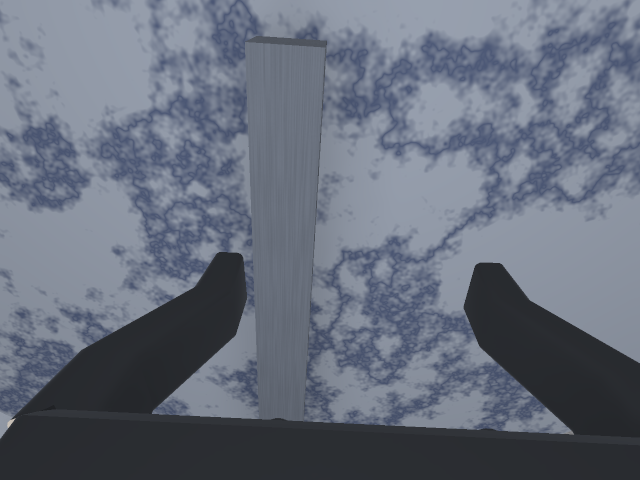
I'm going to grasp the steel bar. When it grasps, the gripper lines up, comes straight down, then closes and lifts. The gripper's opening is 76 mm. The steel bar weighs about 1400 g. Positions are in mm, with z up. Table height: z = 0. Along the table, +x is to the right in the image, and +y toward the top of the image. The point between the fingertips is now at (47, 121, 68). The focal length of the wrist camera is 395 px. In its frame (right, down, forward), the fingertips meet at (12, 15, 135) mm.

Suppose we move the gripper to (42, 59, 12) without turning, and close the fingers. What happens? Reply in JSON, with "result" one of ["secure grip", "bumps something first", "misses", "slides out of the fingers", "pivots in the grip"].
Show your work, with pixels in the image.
Open fingertips: (267, 305) and (407, 311)
Their height above the table: 12 mm
Way in: a finger hits the steel bar at (263, 333).
Answer: {"result": "bumps something first"}

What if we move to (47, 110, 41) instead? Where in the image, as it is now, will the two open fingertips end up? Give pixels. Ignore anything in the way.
(261, 259) and (444, 266)

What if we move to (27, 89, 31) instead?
(225, 283) and (388, 289)

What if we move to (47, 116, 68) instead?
(246, 289) and (465, 298)

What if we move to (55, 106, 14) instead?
(287, 234) and (446, 240)

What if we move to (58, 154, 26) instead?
(285, 144) and (483, 150)

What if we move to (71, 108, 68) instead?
(314, 308) and (528, 317)
